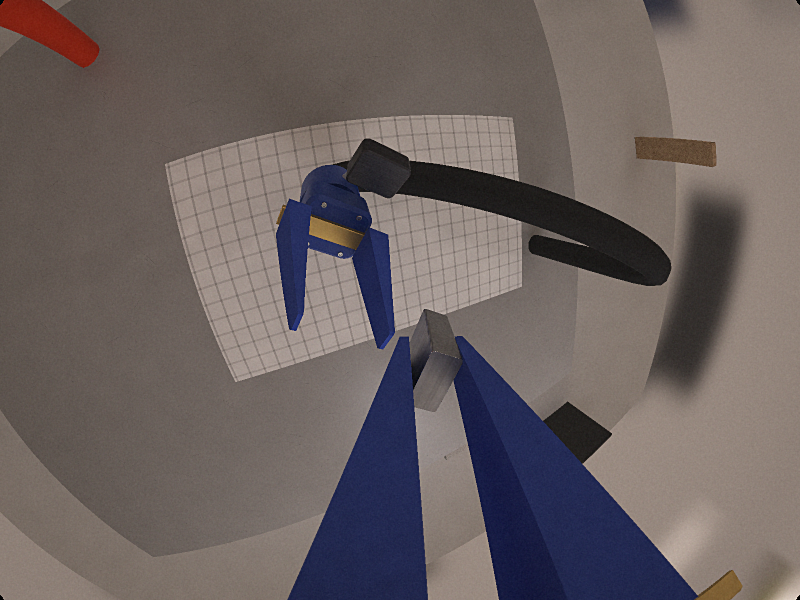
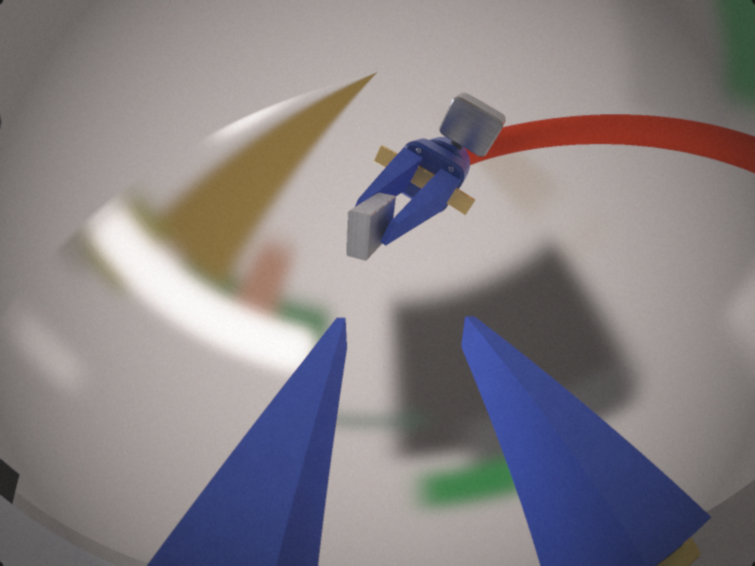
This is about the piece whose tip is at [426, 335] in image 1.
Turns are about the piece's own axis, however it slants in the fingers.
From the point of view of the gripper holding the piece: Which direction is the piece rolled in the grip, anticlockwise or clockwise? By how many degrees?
20° clockwise
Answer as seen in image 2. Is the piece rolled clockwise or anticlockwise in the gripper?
anticlockwise
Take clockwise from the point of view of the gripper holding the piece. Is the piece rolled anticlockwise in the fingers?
no
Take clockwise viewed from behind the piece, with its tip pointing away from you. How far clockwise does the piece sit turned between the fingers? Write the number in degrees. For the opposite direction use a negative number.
20
